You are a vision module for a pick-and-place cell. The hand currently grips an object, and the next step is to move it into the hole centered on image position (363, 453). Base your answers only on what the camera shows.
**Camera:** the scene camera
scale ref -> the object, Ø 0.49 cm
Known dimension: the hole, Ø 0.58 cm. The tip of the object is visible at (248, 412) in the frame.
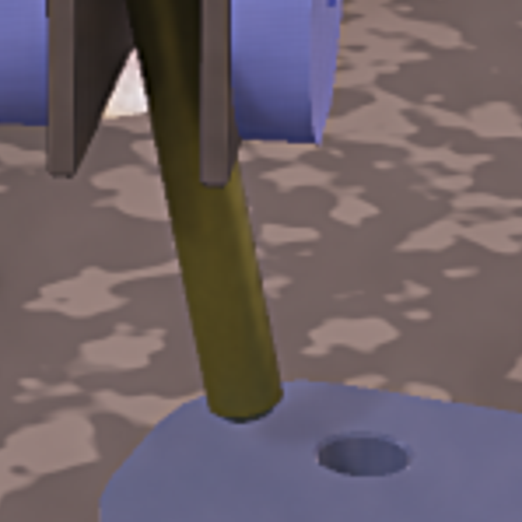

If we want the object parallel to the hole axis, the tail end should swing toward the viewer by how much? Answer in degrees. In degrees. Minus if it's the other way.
1
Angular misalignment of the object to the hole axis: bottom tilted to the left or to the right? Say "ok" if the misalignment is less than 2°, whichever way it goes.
Right
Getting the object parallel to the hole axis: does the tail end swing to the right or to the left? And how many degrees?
11° right
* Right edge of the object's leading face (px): (273, 408)
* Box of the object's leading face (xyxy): [223, 401, 273, 423]
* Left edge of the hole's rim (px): (318, 452)
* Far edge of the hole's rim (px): (363, 433)
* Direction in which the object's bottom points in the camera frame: [0.15, 0.90, 0.42]
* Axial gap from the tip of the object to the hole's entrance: 2.8 mm
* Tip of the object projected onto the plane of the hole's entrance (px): (247, 452)
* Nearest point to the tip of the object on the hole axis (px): (365, 413)
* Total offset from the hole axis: 7.4 mm
